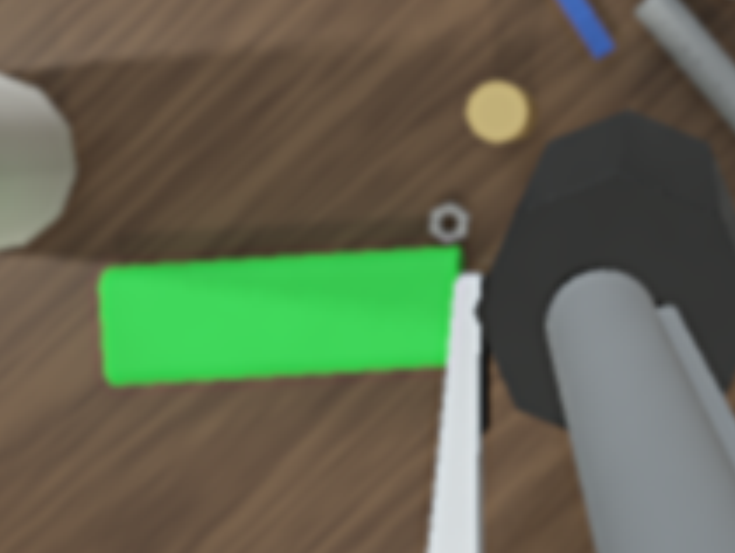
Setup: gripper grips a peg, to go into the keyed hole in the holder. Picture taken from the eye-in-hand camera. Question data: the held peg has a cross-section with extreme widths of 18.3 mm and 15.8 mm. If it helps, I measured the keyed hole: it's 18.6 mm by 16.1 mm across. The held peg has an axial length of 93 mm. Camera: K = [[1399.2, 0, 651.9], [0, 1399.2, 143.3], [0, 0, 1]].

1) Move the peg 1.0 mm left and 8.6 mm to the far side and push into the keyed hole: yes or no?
No. Swing the peg's tail end 9° left, pivoting on its leading end. Then make that move, and guide it straight in.
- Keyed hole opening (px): (596, 315)
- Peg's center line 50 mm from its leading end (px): (653, 466)
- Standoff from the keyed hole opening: 31.0 mm
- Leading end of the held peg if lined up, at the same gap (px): (586, 379)
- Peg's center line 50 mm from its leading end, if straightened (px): (581, 466)
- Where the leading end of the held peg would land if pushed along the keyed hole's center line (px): (610, 266)
